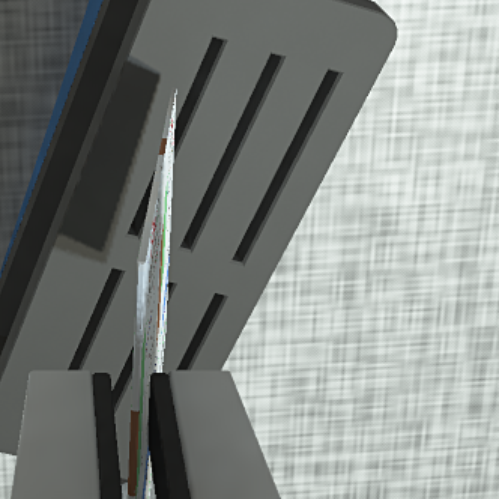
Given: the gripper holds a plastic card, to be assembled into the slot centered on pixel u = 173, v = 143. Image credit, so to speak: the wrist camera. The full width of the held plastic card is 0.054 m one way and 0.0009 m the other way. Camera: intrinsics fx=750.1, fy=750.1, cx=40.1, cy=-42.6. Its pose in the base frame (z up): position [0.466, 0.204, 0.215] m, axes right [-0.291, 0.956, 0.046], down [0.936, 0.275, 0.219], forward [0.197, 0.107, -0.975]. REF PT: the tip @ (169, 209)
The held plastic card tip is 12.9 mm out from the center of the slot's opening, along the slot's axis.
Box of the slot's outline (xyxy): [127, 38, 224, 238]
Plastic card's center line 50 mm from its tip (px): (153, 331)
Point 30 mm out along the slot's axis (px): (199, 235)
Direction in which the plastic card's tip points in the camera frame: [0.21, -0.04, 0.98]

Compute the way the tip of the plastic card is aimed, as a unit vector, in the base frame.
[0.09, 0.30, -0.95]

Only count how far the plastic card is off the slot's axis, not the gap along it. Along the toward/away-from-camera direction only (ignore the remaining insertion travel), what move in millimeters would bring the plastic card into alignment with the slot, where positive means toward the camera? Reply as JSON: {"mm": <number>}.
{"mm": 7}

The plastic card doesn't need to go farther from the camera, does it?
No, it doesn't.

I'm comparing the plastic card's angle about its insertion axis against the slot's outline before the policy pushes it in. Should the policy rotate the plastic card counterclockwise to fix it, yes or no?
No.

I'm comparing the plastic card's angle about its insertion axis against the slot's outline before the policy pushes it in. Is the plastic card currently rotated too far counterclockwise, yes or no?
Yes.

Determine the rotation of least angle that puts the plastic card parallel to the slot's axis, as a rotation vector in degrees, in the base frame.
[-17, 14, 3]

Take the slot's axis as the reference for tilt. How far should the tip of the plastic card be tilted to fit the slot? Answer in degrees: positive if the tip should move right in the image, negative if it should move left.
-7°

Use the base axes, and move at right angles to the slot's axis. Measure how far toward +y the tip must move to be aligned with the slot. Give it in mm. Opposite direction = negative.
0

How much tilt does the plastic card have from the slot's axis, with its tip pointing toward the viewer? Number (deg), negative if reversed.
-21

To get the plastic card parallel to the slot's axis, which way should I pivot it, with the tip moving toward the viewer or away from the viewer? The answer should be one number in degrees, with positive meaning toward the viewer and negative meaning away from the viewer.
21

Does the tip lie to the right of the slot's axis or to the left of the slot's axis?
Left

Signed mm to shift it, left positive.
-5 mm
